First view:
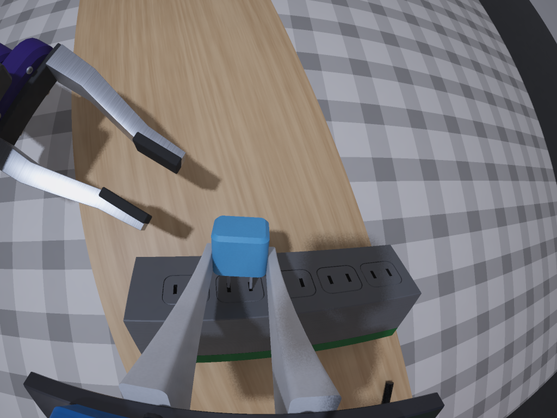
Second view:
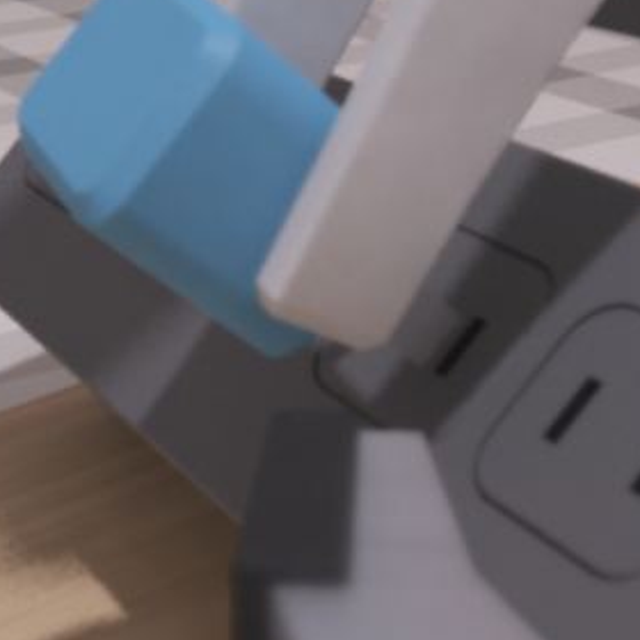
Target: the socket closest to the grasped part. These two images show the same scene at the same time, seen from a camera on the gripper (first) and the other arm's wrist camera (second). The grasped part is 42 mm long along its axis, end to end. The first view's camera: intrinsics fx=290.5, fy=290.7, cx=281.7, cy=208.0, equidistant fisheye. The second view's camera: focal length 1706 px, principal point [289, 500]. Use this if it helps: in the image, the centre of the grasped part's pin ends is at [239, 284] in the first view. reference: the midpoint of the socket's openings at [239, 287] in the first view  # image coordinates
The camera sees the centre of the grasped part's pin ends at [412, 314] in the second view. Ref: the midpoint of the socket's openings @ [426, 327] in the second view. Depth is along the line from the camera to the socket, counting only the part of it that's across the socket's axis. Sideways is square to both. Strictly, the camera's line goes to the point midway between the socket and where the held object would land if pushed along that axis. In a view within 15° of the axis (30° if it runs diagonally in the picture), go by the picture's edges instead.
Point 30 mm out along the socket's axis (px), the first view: [240, 250]
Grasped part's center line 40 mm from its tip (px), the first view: [240, 228]
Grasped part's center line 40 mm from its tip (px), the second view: [118, 84]
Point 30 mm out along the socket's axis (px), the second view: [229, 148]
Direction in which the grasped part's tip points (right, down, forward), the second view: [0.68, 0.44, 0.59]
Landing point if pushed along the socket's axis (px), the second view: [426, 327]
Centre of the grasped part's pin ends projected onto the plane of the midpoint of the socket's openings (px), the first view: [239, 287]
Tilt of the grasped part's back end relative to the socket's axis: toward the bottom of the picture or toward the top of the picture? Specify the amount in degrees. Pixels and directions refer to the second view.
Down, 3.5°
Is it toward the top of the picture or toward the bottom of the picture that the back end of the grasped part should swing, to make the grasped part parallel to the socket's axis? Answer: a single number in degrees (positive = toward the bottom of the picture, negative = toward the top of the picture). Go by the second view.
-3.5
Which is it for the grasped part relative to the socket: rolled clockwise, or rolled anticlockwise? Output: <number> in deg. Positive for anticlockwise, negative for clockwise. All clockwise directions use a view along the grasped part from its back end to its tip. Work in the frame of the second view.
-8.1
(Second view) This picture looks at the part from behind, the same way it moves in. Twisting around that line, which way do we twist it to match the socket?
Counterclockwise.
